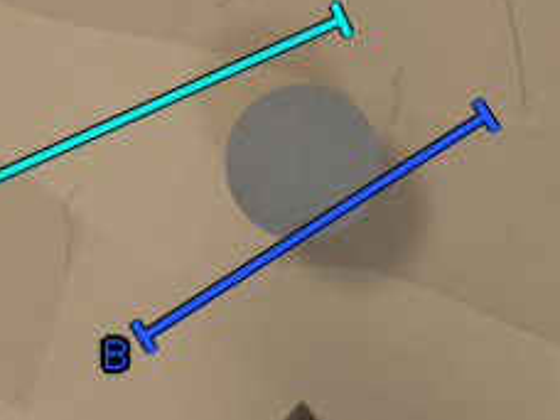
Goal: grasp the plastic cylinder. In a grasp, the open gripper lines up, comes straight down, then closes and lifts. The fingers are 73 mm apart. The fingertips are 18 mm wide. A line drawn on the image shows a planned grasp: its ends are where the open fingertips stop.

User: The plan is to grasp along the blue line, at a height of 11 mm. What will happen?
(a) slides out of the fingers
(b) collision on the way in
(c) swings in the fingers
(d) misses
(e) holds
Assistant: e
